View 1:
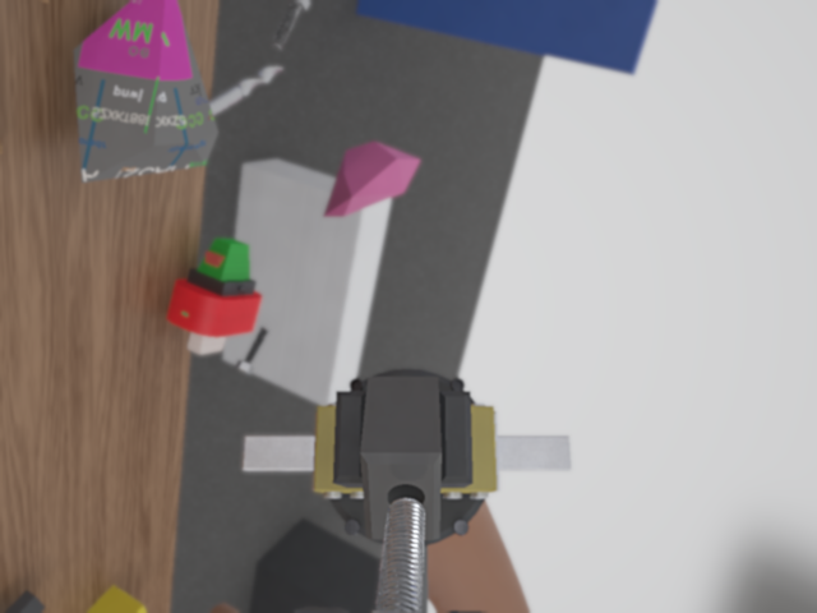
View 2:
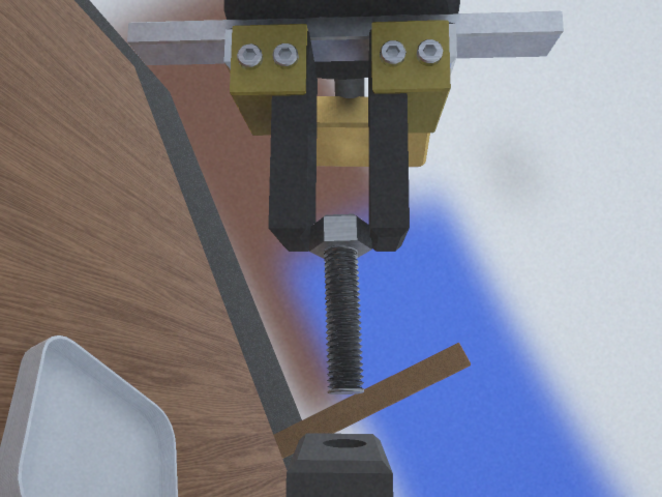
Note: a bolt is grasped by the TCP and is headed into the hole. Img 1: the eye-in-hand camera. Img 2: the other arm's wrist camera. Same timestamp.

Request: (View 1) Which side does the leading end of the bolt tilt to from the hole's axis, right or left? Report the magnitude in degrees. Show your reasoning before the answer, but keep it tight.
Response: Leading end at (406, 512)
20 mm back along its center line: (400, 586)
If it were straight, that would be at (404, 600)
The difference has a component of 4.7 px left
At about 5.55 px/mm, that's 4.7 / 5.55 = 0.8 mm
Its back end leans asin(0.8 / 20) = 2° that way, so its leading end points right
Final answer: 2° right
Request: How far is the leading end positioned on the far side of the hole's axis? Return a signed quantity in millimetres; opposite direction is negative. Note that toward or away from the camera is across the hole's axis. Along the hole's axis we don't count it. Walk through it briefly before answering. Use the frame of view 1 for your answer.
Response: View 1: leading end at (406, 512), hole at (405, 497)
View 2: leading end at (345, 393), hole at (344, 443)
Let g be the gap along the axis, d the offset away from view 1's camera, and s the offset to the right in view 1
s ≈ 0.1 mm
In view 1 it looks 3.0 mm out along the axis: 0.75 g + 0.66 d = 3.0
In view 2 it looks 9.8 mm out along the axis: 0.98 g - 0.19 d = 9.8
Solving: g = 8.9 mm, d = -5.6 mm
Final answer: -5.6
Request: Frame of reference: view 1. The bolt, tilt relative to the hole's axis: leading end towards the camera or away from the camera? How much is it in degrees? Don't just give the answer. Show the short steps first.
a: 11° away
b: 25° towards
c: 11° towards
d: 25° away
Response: Leading end at (406, 512)
20 mm back along its center line: (400, 586)
If it were straight, that would be at (404, 600)
The difference has a component of 12.7 px towards the camera
At about 3.41 px/mm, that's 12.7 / 3.41 = 3.7 mm
Its back end leans asin(3.7 / 20) = 11° that way, so its leading end points away from the camera
Final answer: a
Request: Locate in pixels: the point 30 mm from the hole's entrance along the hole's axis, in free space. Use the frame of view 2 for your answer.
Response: (345, 289)
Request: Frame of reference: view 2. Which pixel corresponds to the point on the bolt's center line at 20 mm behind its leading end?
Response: (342, 299)
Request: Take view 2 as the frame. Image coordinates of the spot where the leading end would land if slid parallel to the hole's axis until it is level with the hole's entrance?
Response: (345, 437)
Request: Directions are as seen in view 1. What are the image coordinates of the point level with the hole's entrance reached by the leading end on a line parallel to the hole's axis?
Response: (406, 480)
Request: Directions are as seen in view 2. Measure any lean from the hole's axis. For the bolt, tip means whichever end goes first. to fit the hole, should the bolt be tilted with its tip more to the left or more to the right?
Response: left
